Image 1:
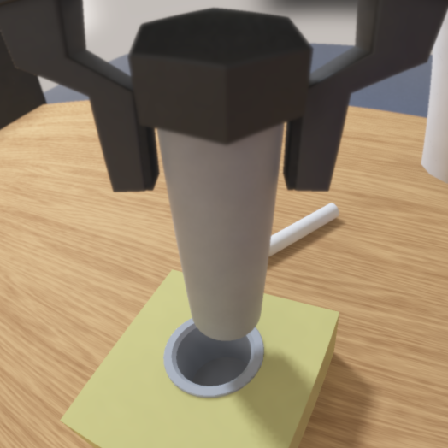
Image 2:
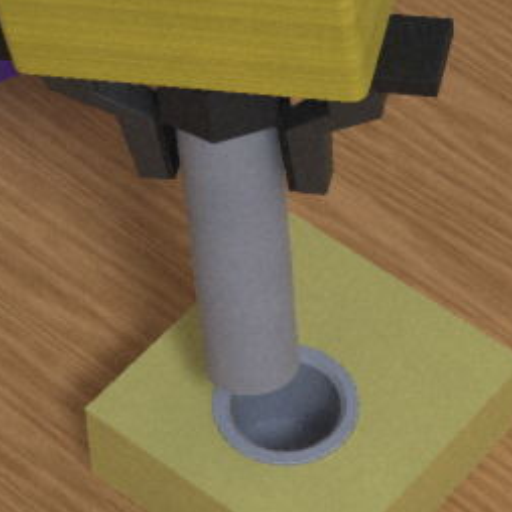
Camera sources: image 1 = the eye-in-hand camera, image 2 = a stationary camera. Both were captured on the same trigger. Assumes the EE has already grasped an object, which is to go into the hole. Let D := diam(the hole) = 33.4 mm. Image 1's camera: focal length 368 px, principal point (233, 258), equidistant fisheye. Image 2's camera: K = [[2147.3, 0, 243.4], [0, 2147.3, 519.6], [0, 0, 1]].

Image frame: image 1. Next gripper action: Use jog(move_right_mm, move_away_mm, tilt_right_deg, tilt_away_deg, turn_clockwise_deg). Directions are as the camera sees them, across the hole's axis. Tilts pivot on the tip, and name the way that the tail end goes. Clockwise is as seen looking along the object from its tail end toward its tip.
jog(-9.9, -2.3, -5, 13, 0)
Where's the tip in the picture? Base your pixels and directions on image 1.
(226, 308)
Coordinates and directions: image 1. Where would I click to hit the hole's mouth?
(212, 350)
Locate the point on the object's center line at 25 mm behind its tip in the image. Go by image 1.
(224, 272)
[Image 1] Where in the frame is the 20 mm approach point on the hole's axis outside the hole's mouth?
(203, 322)
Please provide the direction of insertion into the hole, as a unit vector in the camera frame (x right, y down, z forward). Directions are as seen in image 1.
[0.13, 0.73, 0.67]
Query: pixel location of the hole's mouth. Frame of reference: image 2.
(285, 401)
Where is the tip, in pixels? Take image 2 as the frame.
(252, 363)
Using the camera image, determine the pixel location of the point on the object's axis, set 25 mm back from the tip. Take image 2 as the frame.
(245, 296)
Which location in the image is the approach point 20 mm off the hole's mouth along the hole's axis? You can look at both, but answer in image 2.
(286, 362)
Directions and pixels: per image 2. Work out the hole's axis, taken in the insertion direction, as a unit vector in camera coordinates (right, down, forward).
[0.00, 0.53, 0.85]
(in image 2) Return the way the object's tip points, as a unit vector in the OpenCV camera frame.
[0.08, 0.70, 0.70]
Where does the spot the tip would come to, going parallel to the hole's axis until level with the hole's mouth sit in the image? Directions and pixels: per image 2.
(252, 407)
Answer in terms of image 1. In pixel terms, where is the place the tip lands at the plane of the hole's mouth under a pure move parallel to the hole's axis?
(233, 340)
